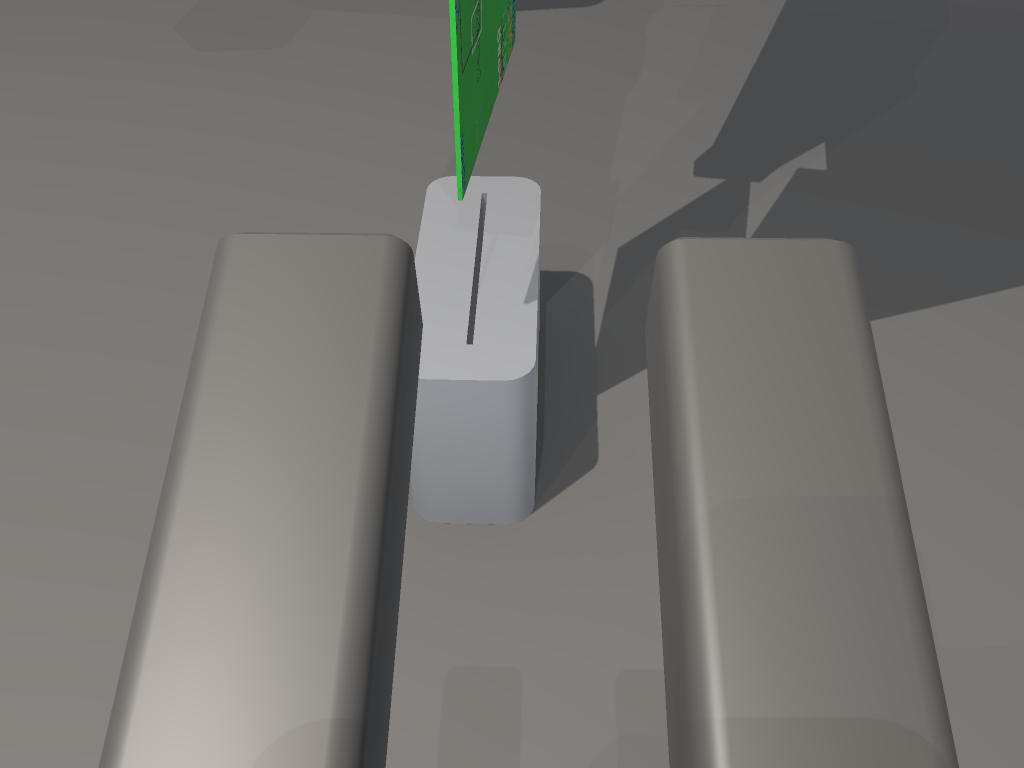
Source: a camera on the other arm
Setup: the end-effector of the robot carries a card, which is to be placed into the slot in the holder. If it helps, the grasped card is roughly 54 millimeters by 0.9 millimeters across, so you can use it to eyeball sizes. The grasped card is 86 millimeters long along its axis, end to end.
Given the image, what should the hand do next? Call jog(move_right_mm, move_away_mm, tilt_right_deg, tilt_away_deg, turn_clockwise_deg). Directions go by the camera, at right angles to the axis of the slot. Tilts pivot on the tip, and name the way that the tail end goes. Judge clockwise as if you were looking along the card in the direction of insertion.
jog(-3.3, 0.4, 0, 5, -8)

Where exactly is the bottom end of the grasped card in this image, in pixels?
[489, 114]

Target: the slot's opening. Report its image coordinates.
[477, 262]

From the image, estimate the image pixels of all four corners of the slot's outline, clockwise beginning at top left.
[481, 195], [487, 195], [473, 341], [466, 341]

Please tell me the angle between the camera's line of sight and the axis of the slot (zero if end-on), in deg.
53.4°

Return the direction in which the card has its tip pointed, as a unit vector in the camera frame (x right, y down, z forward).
[0.00, 0.66, 0.75]

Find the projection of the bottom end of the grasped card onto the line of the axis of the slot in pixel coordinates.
[472, 113]

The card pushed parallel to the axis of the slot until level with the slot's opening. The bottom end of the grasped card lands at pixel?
[493, 262]
